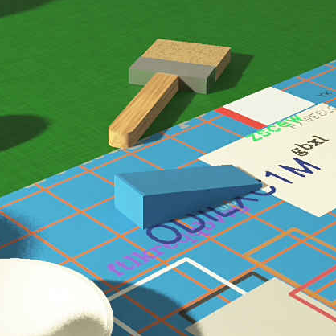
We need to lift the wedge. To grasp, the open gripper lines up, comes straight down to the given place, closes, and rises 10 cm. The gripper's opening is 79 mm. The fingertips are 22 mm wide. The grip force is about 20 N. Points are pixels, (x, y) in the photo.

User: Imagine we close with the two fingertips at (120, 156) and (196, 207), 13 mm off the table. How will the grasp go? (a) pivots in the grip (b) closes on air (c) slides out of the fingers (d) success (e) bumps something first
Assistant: d
